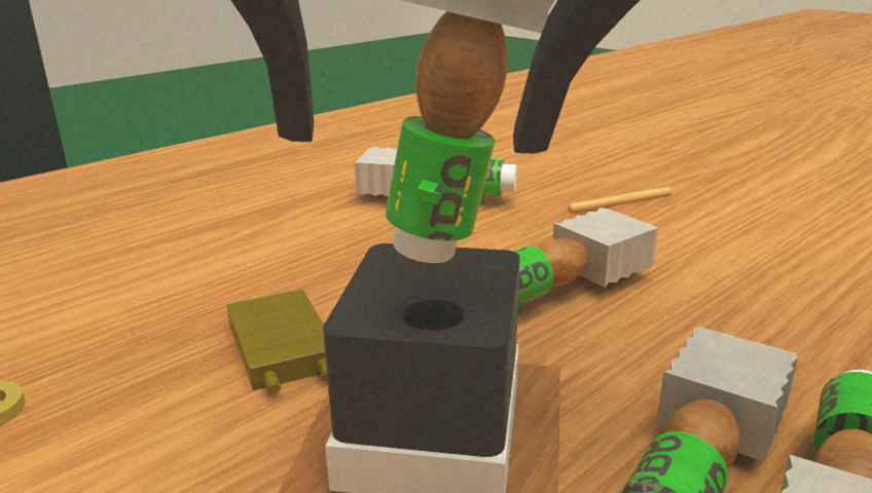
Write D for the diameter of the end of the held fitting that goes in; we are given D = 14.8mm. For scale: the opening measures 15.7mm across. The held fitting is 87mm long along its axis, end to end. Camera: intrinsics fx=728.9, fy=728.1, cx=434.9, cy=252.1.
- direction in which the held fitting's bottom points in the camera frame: [-0.20, 0.89, 0.41]
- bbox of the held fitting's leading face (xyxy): [393, 236, 452, 262]
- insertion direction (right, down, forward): [0.01, 0.91, 0.42]
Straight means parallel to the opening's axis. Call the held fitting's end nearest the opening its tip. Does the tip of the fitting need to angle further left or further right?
Further right
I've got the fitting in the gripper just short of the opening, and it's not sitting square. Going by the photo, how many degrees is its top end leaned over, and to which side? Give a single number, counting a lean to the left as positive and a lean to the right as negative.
-12°
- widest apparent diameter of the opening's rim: 62 px
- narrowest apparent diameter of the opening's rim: 31 px
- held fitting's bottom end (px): x=423, y=249
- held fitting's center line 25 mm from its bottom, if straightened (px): x=421, y=145
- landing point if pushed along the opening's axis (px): x=424, y=322
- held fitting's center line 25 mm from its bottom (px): x=445, y=147
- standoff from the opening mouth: 19.9 mm
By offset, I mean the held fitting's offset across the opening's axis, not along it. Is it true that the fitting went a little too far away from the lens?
No
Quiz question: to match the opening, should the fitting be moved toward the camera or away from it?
Away from it
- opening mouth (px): x=433, y=314
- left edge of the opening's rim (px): x=402, y=315
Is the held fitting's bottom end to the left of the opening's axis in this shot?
yes
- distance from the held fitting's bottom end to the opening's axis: 4.6 mm
